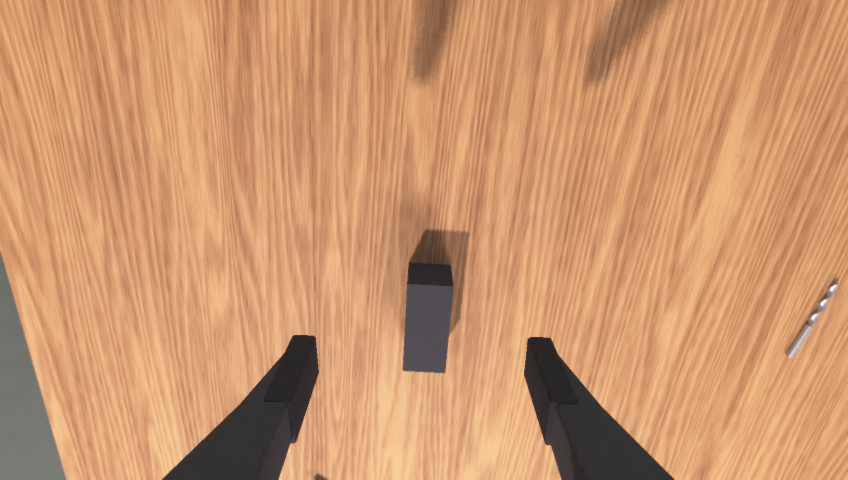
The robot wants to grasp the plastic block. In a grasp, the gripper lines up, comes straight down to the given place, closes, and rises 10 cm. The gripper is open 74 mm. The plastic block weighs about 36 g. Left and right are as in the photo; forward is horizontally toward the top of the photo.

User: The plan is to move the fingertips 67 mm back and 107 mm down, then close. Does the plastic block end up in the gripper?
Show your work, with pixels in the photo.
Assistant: Open fingertips: (364, 341) and (482, 342)
Their height above the table: 7 mm
Way in: clear.
The fingers overlap it by 21 mm from their tips.
Width at the pads: 25 mm
Once gripped, the pads press on it head-on.
Weight: about 36 g
Center of mass: (426, 317), 24 mm horizontally from the middle of where it's gripped
The pads can hold that.
Answer: Yes

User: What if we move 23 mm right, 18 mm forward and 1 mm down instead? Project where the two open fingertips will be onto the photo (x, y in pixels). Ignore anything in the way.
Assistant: (380, 308) and (596, 310)

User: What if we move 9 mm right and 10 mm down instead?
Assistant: (346, 339) and (543, 340)

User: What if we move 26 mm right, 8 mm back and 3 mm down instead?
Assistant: (392, 367) and (592, 369)
